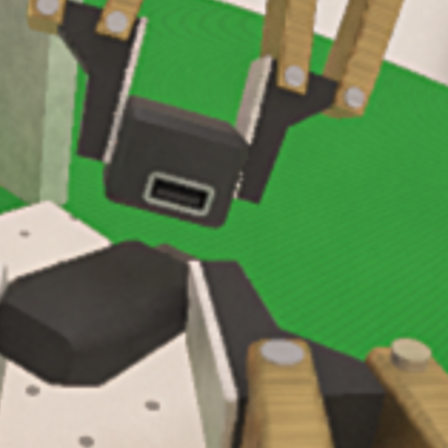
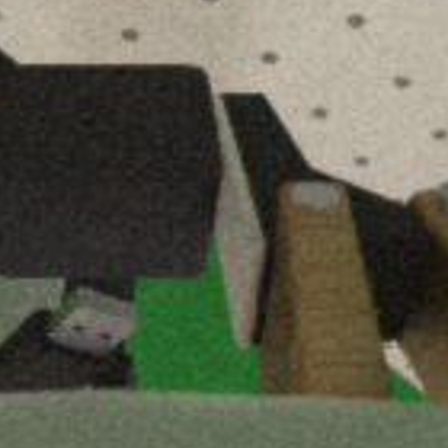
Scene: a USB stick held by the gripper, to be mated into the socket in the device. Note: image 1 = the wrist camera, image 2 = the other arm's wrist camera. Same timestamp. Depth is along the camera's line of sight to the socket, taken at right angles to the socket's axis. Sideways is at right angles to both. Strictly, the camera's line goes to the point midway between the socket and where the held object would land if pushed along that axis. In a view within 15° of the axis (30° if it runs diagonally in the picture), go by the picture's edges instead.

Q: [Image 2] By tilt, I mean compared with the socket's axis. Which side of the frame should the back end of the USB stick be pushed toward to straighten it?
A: Right
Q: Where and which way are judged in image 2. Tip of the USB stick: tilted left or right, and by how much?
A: Right by 32°
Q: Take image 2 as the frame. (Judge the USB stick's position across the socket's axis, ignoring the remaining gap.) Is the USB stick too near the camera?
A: No
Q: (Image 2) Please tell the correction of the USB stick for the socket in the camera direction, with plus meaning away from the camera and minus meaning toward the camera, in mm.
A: -4.3 mm
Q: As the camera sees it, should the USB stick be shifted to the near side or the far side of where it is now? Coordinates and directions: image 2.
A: the near side
